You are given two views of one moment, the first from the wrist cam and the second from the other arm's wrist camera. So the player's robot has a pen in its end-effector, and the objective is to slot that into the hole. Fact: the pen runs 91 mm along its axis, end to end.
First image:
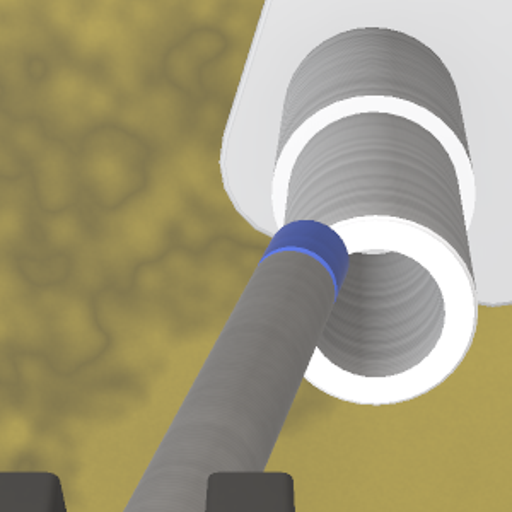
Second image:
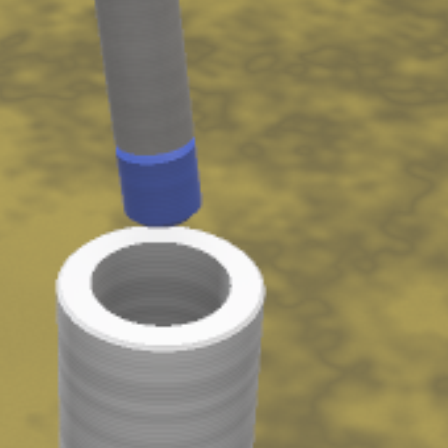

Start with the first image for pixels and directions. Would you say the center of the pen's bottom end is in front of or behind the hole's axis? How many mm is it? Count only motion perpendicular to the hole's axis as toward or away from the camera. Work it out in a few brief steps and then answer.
The first image: leading end at [310, 255], hole at [376, 314]
The second image: leading end at [163, 213], hole at [161, 282]
Let g be the gap along the axis, d the offset away from the first image's camera, and s the offset to the right in the first image
s ≈ -6.8 mm
In the first image it looks -6.1 mm out along the axis: 0.38 g + 0.92 d + 0.05 s = -6.1
In the second image it looks 7.3 mm out along the axis: 0.8 g - 0.42 d - 0.42 s = 7.3
Solving: g = 1.9 mm, d = -7.0 mm
Answer: In front, 7.0 mm
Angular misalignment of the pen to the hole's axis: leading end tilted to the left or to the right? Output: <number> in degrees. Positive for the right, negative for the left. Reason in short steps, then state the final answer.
Leading end at [310, 255]
30 mm back along its center line: [245, 389]
If it were straight, that would be at [300, 381]
The difference has a component of 55.6 px to the left
At about 11.82 px/mm, that's 55.6 / 11.82 = 4.7 mm
Its back end leans asin(4.7 / 30) = 9° that way, so its leading end points to the right
Answer: +9
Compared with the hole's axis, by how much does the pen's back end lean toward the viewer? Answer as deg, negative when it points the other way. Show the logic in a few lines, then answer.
Leading end at [310, 255]
30 mm back along its center line: [245, 389]
If it were straight, that would be at [300, 381]
The difference has a component of 11.2 px away from the viewer
At about 10.73 px/mm, that's 11.2 / 10.73 = 1.0 mm
Its back end leans asin(1.0 / 30) = 2° that way, so its leading end points toward the viewer
Answer: -2
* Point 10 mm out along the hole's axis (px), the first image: [377, 354]
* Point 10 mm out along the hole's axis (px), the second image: [163, 200]
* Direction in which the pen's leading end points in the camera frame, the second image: [0.10, 0.83, 0.55]
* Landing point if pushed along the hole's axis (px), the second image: [163, 227]
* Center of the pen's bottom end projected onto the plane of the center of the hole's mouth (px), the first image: [310, 248]
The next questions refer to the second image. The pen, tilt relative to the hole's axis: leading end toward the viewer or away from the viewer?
Toward
